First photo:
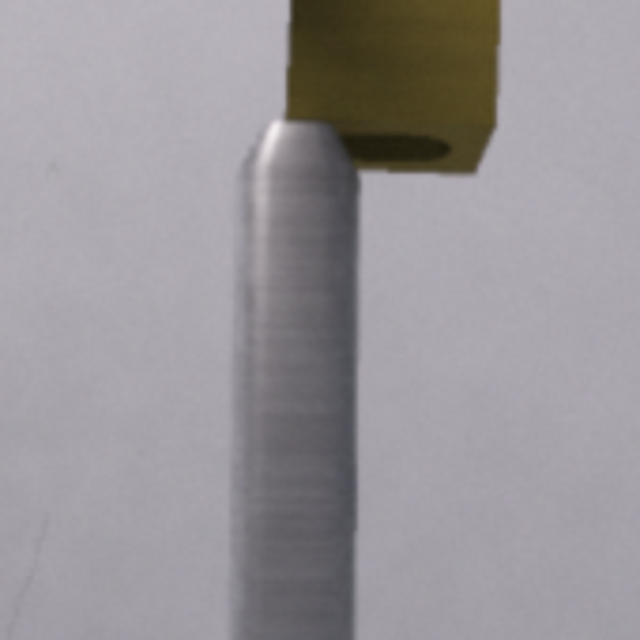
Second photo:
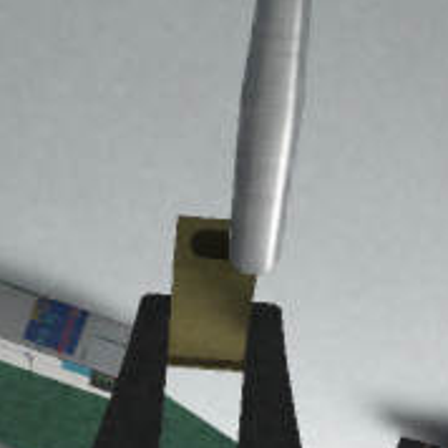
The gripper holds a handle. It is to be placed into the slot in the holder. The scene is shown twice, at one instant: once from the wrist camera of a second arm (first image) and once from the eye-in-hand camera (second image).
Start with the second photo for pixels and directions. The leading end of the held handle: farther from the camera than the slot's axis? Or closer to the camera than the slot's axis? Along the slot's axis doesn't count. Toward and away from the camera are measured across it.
closer

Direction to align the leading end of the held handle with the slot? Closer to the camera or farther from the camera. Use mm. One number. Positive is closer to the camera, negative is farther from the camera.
-4.5

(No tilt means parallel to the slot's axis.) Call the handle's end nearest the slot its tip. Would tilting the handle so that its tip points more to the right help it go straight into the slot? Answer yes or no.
no

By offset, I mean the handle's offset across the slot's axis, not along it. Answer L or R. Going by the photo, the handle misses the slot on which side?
R

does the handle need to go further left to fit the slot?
yes
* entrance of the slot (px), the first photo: [384, 148]
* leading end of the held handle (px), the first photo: [298, 129]
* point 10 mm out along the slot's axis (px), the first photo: [380, 266]
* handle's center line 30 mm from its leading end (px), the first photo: [293, 502]
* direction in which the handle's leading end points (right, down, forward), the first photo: [0.01, -1.00, 0.04]
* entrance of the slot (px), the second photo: [216, 244]
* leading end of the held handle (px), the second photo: [252, 266]
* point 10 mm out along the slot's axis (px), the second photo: [220, 213]
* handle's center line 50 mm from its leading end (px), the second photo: [274, 81]
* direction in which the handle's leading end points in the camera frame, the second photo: [-0.02, 0.49, 0.87]
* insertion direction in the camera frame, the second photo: [-0.05, 0.49, 0.87]
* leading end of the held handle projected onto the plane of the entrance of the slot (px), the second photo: [252, 268]
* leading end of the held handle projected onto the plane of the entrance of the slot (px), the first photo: [298, 124]
